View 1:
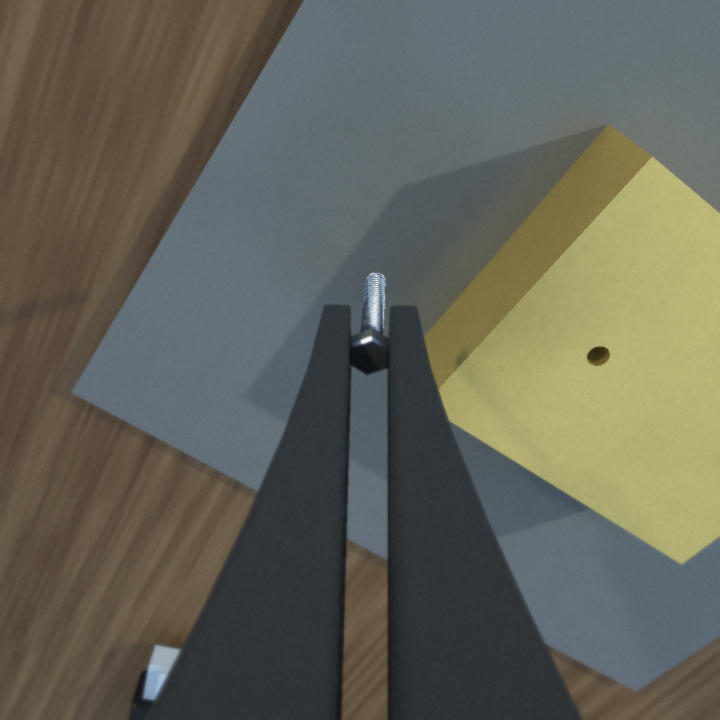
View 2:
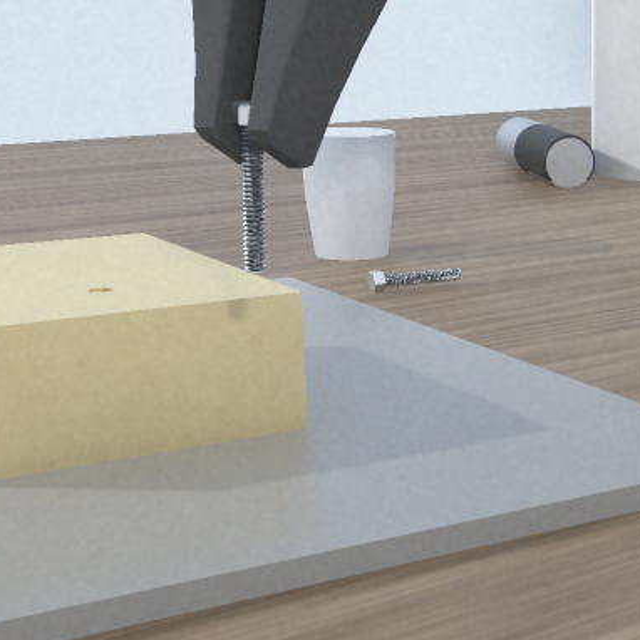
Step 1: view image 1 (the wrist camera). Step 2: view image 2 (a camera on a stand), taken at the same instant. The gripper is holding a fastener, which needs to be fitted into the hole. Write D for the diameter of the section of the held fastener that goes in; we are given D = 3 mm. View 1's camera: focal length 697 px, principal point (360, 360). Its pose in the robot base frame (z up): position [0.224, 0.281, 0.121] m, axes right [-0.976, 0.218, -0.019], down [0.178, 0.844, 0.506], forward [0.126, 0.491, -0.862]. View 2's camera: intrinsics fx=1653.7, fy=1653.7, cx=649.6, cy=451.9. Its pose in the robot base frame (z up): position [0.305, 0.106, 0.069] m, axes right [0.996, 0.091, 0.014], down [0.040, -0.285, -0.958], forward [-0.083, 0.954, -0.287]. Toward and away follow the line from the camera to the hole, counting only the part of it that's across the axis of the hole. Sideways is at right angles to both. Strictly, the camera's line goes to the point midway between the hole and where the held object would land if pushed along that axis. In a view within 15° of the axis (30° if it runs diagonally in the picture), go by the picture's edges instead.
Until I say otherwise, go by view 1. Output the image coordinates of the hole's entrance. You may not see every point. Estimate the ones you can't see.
(598, 356)
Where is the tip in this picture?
(376, 281)
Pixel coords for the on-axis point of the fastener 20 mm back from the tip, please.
(370, 347)
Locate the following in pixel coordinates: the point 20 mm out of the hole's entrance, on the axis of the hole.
(637, 426)
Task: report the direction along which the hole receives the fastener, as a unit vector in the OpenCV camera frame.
[0.02, -0.51, 0.86]
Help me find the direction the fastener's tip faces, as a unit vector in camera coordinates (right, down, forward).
[0.06, -0.50, 0.87]
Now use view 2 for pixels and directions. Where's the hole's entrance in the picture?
(100, 290)
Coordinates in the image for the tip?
(255, 271)
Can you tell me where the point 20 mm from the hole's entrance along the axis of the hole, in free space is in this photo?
(89, 158)
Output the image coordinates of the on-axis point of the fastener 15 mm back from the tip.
(252, 160)
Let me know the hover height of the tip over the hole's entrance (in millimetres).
8.4 mm
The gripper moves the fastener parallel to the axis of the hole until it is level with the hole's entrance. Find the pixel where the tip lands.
(258, 332)
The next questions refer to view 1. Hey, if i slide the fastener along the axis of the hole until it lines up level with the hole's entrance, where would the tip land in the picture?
(376, 259)
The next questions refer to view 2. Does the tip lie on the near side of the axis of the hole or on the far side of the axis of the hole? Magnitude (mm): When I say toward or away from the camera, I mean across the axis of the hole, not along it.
near side, 35.0 mm
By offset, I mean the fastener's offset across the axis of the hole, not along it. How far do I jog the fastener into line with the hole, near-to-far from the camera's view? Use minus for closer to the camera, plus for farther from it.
+35.0 mm
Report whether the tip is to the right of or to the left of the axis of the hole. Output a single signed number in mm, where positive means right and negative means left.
21.6
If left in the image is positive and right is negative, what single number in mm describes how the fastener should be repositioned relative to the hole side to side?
+21.6 mm
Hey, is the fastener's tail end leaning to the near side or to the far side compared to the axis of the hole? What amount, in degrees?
near side, 2°
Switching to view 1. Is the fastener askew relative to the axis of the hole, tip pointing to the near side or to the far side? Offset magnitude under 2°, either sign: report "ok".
ok
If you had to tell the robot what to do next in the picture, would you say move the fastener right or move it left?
I'd say move it right.
